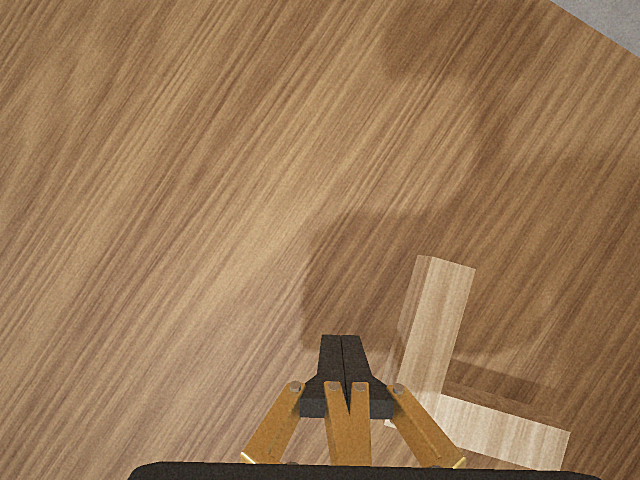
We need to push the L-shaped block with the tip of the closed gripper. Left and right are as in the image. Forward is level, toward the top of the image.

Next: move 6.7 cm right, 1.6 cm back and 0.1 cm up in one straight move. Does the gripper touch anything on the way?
Yes.
